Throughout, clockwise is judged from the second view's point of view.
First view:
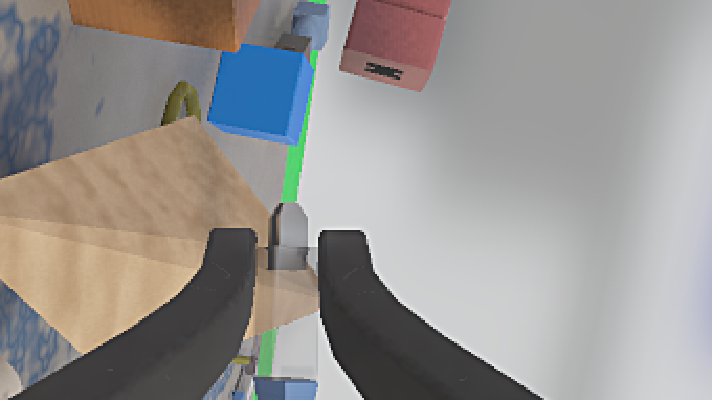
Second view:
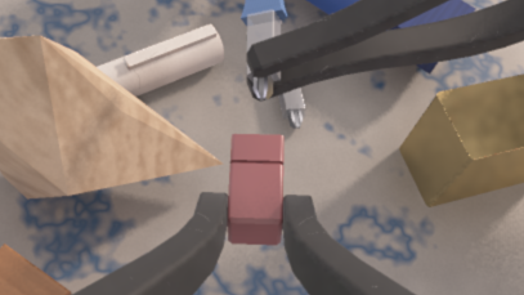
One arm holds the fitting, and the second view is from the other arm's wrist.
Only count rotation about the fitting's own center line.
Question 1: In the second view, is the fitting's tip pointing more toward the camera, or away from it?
Toward

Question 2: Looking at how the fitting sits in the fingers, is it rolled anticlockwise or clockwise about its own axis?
Anticlockwise

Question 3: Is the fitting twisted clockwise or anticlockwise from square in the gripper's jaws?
Anticlockwise
